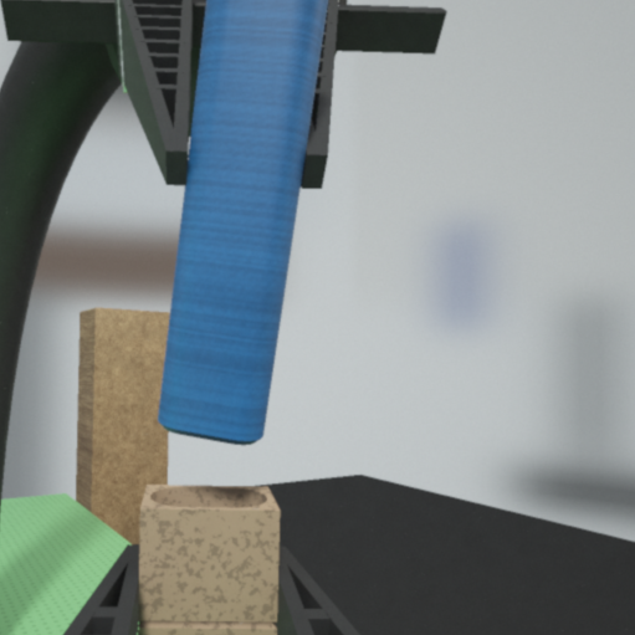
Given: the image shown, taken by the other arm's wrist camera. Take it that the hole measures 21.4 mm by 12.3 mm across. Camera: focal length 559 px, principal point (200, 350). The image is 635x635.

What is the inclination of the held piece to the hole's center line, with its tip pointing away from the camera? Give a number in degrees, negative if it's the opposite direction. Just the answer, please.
7

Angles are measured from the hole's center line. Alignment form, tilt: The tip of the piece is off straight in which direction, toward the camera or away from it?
The tip is off straight by 7° away from the camera.

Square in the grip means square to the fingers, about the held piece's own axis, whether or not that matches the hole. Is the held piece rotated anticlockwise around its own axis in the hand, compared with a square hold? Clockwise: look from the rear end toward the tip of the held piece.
No

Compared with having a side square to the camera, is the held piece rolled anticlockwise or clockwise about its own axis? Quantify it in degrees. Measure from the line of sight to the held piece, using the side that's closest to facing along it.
8 deg clockwise

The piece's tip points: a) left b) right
a

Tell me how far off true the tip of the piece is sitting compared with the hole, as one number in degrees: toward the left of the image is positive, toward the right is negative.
6°

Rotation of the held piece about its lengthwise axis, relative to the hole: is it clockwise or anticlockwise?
Clockwise

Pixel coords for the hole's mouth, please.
(208, 496)

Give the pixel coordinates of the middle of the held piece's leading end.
(209, 433)

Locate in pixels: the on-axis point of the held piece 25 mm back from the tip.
(227, 294)

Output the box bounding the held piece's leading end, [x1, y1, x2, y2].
[163, 422, 255, 444]

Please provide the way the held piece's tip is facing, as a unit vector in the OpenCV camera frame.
[-0.12, 0.98, 0.16]

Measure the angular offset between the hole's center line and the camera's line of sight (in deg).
73

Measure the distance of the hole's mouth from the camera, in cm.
10.6 cm

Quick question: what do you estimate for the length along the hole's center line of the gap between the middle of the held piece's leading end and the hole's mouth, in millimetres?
12

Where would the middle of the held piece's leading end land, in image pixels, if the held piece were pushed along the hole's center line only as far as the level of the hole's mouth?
(207, 500)

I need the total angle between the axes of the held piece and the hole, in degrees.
9
